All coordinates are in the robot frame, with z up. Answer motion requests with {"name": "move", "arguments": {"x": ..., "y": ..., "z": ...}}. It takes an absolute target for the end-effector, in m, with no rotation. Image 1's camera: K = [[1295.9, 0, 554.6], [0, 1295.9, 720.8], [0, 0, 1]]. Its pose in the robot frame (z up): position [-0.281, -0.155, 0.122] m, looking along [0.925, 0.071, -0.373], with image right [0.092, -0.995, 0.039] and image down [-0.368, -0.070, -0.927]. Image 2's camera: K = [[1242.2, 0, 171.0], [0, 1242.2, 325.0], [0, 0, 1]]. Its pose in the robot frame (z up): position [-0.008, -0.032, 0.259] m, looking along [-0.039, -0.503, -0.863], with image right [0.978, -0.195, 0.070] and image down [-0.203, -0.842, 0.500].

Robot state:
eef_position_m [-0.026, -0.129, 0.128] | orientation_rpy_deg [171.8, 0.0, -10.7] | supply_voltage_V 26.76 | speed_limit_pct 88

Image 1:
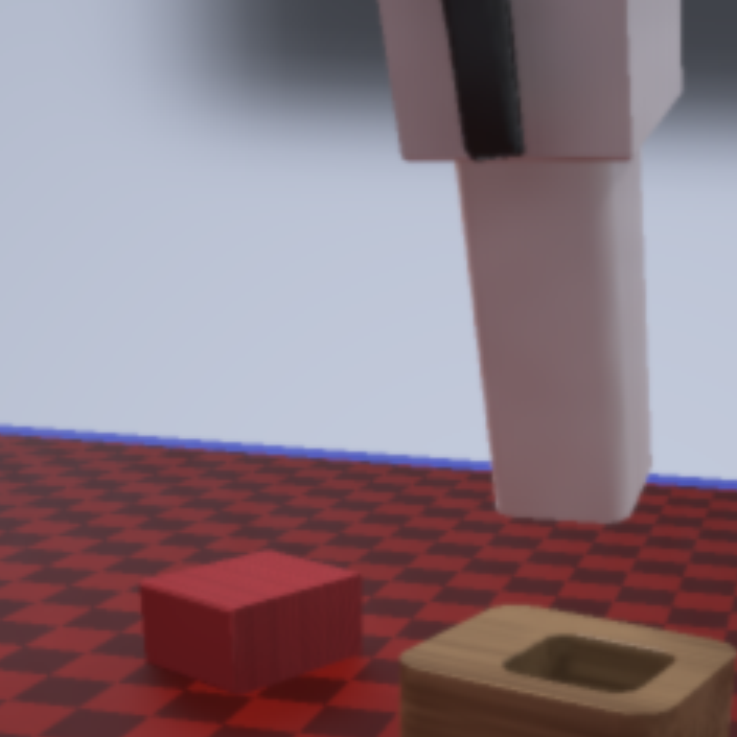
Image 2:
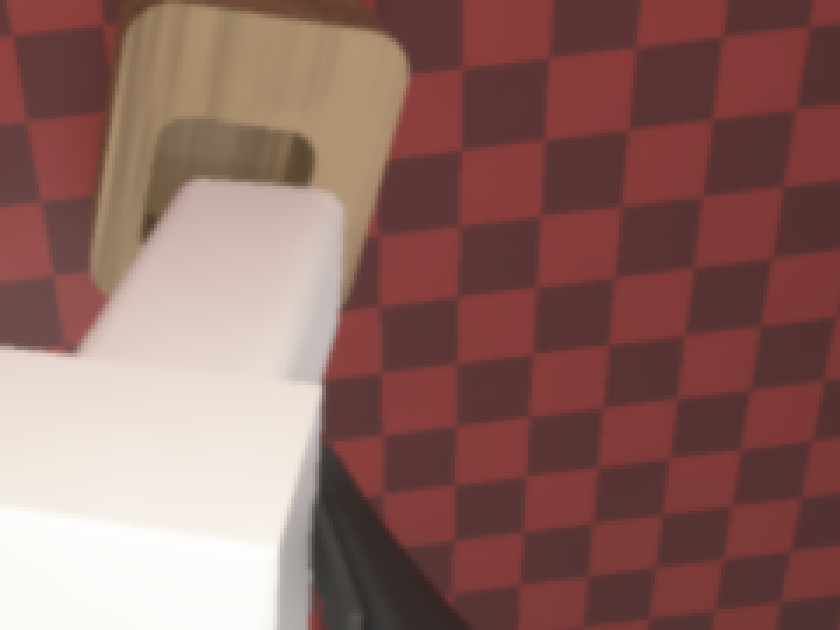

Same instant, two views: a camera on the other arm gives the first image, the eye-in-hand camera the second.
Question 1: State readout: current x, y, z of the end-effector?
[-0.026, -0.129, 0.128]
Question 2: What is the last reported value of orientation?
[171.8, 0.0, -10.7]
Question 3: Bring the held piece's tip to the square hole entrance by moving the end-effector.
{"name": "move", "arguments": {"x": -0.028, "y": -0.134, "z": 0.089}}
